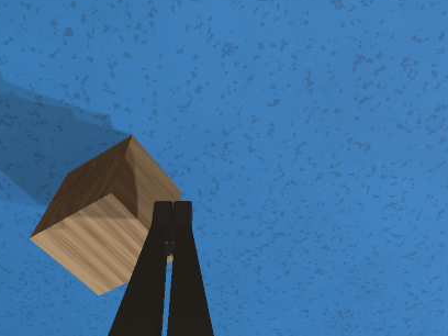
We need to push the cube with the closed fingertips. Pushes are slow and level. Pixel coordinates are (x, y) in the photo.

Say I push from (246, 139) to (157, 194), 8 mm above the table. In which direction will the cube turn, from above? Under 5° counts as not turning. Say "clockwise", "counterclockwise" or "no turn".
clockwise

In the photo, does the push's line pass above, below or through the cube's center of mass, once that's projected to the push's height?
Below it
